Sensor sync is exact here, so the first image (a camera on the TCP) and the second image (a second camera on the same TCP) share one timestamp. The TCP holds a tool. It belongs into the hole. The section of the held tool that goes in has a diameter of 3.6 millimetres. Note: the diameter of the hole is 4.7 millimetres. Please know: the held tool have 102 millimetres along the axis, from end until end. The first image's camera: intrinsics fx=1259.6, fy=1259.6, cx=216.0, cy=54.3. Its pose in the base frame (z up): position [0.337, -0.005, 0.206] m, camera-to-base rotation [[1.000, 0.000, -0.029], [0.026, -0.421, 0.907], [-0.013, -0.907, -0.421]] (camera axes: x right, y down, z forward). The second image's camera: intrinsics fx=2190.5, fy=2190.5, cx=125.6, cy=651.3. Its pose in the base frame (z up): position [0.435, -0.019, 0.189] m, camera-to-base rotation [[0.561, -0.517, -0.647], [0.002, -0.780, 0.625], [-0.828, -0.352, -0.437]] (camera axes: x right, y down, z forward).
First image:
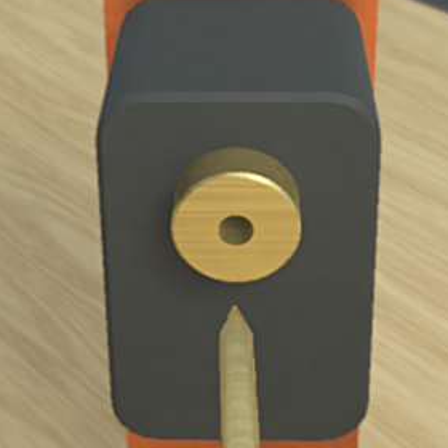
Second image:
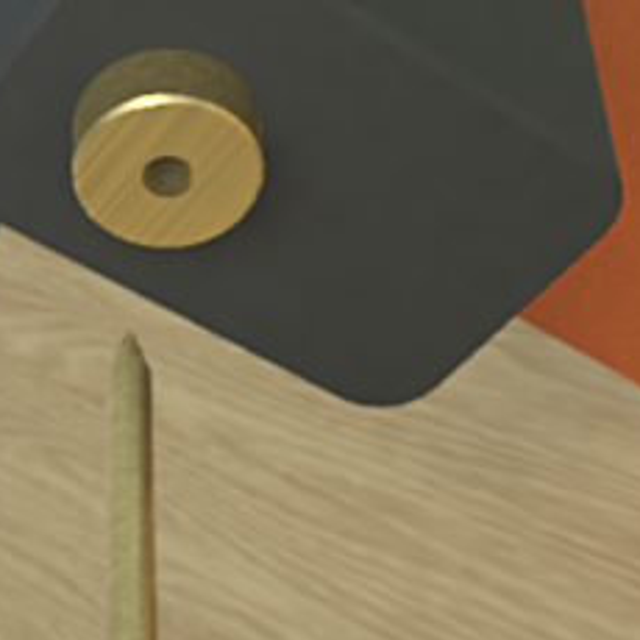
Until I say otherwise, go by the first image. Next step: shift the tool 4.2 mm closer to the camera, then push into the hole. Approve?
Not yet. That move goes the wrong way. Swing the tool's tail end 2 degrees left, pivoting on its leading end. Move the tool 4.2 mm farther from the camera. Then guide it straight in.
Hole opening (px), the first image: (235, 230)
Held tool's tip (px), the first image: (234, 308)
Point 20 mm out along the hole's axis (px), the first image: (233, 325)
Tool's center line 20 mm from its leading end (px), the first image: (240, 429)
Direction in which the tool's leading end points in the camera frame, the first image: [-0.01, -0.40, 0.91]
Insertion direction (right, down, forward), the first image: [0.03, -0.42, 0.91]
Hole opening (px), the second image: (168, 177)
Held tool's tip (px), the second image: (129, 331)
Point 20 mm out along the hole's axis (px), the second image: (170, 333)
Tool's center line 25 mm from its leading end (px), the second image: (131, 556)
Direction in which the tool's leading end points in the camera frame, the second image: [-0.01, -0.75, 0.66]
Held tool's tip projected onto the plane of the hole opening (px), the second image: (129, 154)
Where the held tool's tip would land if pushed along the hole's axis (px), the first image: (237, 202)

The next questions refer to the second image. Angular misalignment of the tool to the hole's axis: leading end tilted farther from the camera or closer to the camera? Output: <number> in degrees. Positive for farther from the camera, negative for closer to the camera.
+2

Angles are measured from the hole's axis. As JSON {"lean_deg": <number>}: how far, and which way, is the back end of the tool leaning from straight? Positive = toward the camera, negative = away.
{"lean_deg": 2}
